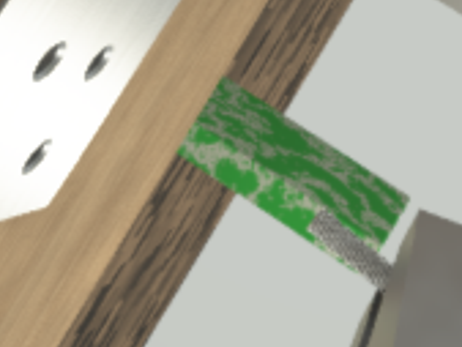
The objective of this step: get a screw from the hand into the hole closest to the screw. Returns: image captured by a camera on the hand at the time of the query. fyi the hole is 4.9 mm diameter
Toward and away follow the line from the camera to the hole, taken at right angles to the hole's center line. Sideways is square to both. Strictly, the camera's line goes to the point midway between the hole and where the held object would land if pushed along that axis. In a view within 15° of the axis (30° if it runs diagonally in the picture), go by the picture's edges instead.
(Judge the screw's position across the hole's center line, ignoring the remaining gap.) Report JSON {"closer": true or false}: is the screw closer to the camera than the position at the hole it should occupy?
{"closer": true}
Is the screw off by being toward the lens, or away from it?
Toward the lens, 2.3 mm.
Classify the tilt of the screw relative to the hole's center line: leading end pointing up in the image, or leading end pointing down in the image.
Up
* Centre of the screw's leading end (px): [316, 219]
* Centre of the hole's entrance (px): [98, 63]
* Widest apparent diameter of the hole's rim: 35 px
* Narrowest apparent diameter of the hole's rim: 11 px
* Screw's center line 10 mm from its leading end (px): [371, 264]
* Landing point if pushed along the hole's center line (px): [88, 67]
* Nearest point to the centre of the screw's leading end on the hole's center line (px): [322, 211]
